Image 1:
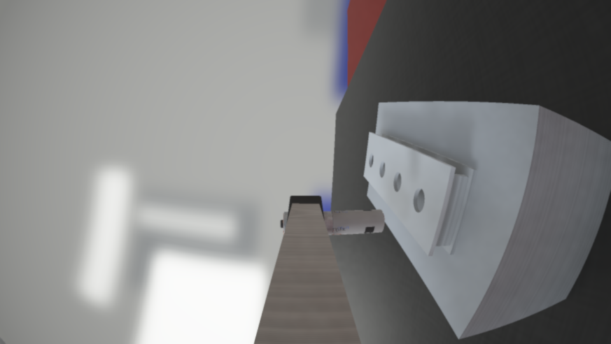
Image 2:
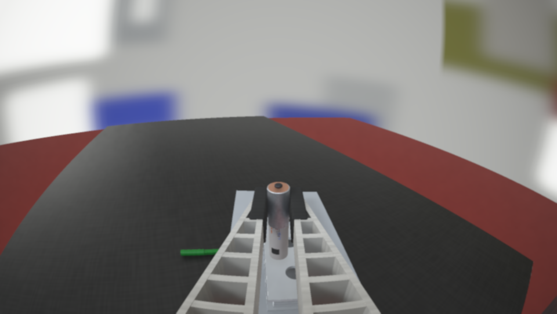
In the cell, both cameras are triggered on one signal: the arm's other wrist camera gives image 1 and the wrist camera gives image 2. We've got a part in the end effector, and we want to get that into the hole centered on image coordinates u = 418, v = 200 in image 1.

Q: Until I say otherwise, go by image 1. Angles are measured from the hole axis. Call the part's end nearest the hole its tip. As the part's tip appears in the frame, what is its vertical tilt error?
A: Tip tilted up
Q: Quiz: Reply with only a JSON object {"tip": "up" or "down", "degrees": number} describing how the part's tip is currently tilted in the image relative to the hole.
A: {"tip": "up", "degrees": 5}
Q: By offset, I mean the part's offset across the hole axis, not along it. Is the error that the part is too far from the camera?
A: Yes
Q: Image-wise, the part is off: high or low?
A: Low
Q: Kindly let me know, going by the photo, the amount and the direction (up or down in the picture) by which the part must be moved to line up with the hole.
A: Up, 9.9 mm
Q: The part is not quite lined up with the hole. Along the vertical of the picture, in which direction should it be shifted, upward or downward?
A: Upward
